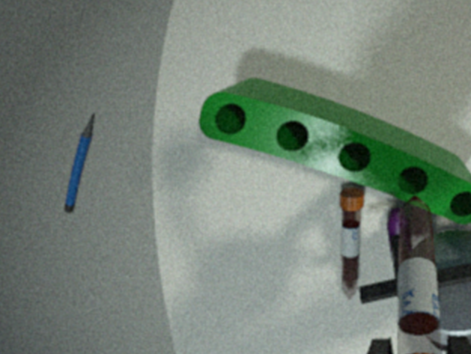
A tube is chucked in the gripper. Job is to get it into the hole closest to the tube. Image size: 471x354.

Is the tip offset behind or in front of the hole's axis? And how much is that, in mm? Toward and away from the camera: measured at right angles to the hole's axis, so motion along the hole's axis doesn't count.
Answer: 1 mm behind

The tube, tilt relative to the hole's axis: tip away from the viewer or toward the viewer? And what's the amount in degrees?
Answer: 6° toward

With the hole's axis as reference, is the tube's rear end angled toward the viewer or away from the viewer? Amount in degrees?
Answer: 6° away
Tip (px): [414, 198]
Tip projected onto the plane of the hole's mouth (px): [410, 182]
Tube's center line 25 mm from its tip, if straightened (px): [421, 220]
